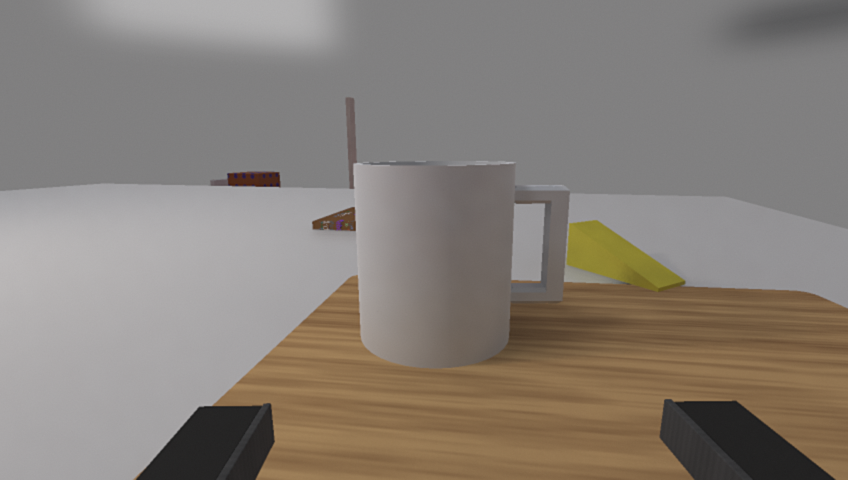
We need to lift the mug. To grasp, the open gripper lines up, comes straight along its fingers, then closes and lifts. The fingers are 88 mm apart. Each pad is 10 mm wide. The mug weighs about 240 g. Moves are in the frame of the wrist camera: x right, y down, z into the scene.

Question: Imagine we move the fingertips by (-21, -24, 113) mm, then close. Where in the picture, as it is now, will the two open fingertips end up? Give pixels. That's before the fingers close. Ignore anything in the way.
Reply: (315, 273) and (489, 272)

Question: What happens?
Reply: A finger hits the mug on the way in.
